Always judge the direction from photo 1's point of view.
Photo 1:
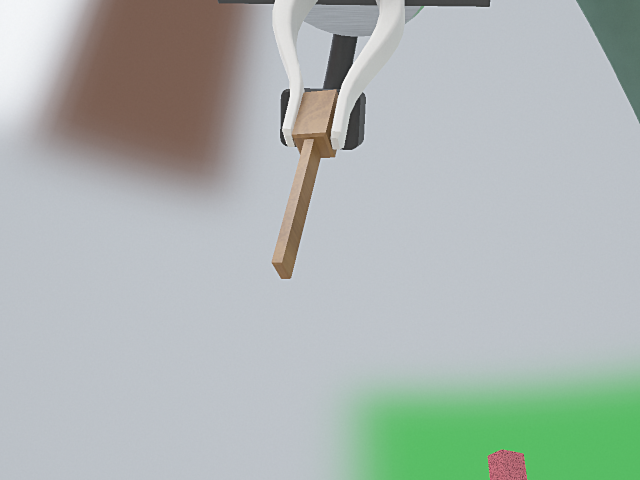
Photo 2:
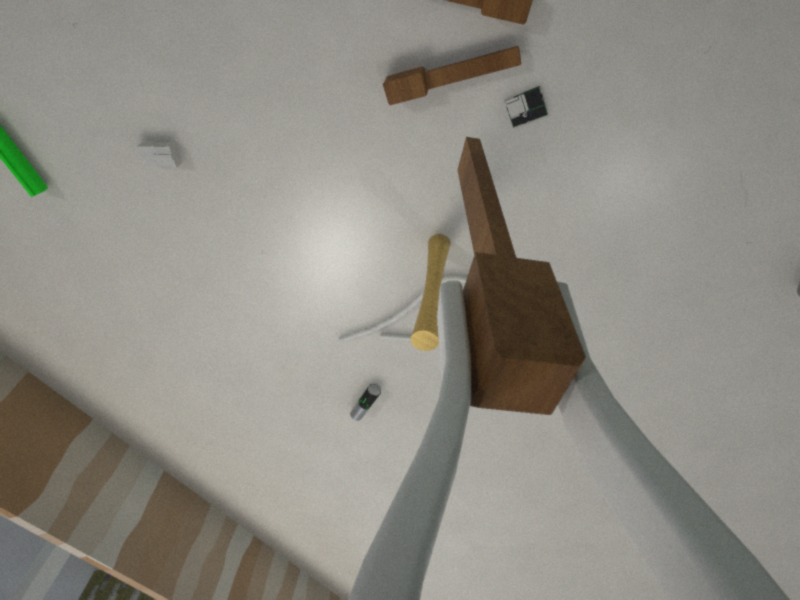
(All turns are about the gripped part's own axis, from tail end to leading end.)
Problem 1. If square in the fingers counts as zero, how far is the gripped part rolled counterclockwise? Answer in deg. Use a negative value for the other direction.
9
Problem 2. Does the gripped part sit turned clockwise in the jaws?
No
